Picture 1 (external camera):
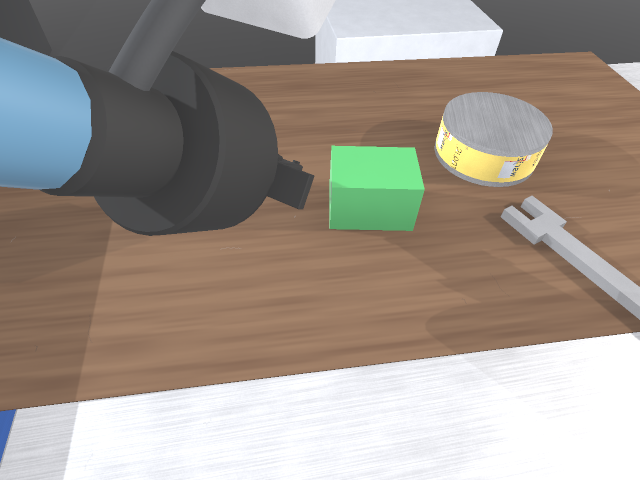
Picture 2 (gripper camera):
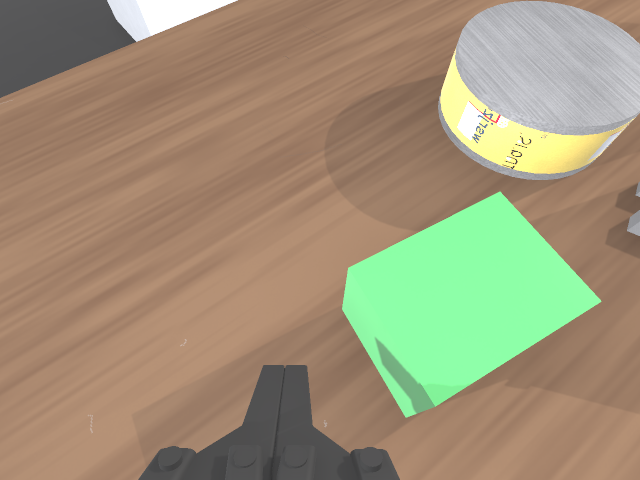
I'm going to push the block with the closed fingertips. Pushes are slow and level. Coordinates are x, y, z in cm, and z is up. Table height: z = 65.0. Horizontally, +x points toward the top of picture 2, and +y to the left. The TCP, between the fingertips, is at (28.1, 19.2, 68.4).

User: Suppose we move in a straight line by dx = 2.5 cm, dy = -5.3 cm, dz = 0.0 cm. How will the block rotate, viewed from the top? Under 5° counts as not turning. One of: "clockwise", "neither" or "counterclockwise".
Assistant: neither
